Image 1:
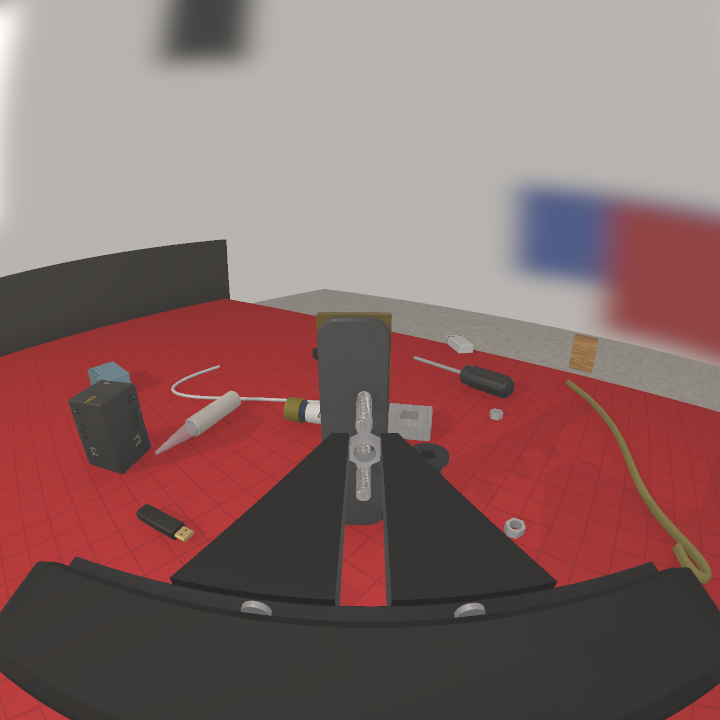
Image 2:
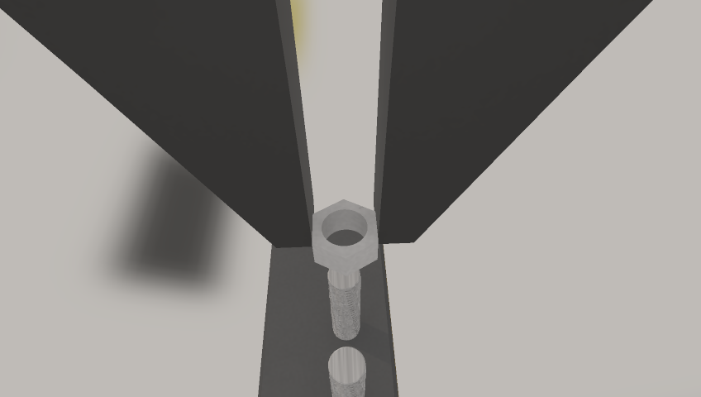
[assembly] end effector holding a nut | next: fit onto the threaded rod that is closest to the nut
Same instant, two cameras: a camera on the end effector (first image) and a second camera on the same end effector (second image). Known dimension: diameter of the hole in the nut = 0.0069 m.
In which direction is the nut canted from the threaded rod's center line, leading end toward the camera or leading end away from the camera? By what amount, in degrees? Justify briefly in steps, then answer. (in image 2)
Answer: Leading end at (345, 246)
10 mm back along its center line: (343, 205)
If it were straight, that would be at (344, 207)
The difference has a component of 2.2 px away from the camera
At about 5.62 px/mm, that's 2.2 / 5.62 = 0.4 mm
Its tail end leans asin(0.4 / 10) = 2° that way, so its leading end points toward the camera
Answer: Toward, 2°

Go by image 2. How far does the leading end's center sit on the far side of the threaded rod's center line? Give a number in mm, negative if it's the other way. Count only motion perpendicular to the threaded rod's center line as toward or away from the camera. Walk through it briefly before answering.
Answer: Image 2: leading end at (345, 246), threaded rod at (344, 274)
Image 1: leading end at (365, 444), threaded rod at (363, 427)
Let g be the gap along the axis, d the offset away from image 2's camera, and s the offset to the right in image 2
s ≈ 0.4 mm
In image 2 it looks 4.2 mm out along the axis: 0.49 g + 0.87 d = 4.2
In image 1 it looks 5.7 mm out along the axis: 0.51 g - 0.86 d - 0.01 s = 5.7
Solving: g = 9.9 mm, d = -0.8 mm
Answer: -0.8
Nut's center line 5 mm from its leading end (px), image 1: (364, 453)
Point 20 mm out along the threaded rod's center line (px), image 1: (363, 461)
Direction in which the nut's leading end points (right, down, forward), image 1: [0.03, -0.31, 0.95]
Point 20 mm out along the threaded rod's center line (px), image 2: (340, 203)
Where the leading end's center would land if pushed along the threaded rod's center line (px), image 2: (346, 277)
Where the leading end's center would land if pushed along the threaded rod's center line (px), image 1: (365, 429)
